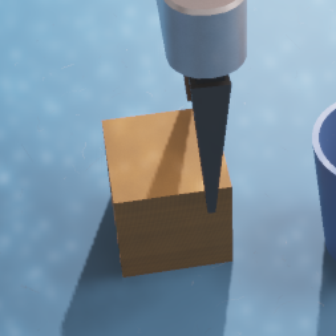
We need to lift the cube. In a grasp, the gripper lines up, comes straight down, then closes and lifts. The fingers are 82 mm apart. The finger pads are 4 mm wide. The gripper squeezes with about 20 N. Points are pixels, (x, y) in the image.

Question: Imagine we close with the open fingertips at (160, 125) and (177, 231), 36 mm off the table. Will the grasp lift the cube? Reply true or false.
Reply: true
